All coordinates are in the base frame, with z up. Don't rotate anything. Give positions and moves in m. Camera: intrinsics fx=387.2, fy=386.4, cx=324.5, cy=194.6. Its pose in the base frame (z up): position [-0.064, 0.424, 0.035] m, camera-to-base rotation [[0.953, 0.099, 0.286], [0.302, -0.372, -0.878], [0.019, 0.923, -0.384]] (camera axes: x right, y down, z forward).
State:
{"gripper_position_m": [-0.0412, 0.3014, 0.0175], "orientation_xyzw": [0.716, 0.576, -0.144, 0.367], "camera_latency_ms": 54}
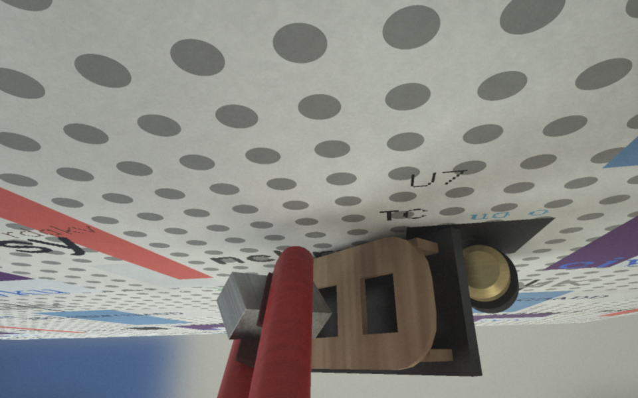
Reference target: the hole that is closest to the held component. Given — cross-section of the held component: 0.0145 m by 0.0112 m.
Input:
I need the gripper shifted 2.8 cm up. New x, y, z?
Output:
[-0.0412, 0.3014, 0.0455]
